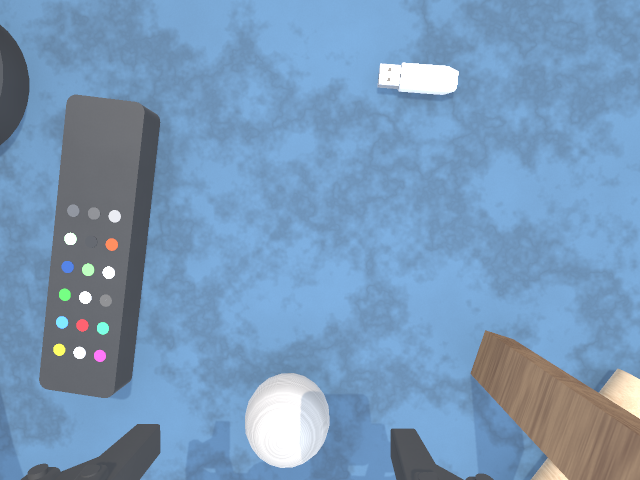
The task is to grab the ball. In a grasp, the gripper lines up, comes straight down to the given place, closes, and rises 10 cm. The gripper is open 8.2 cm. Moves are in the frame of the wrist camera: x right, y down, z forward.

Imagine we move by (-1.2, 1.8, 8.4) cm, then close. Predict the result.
It's held firmly, and lifts cleanly.
